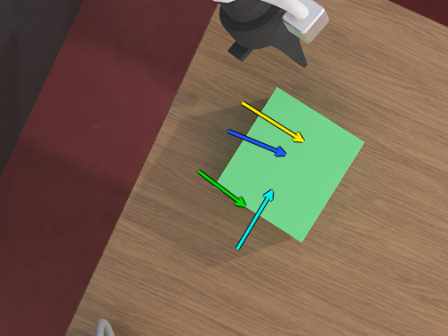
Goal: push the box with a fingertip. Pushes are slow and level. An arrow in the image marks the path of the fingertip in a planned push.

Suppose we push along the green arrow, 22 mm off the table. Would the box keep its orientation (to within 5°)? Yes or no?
No
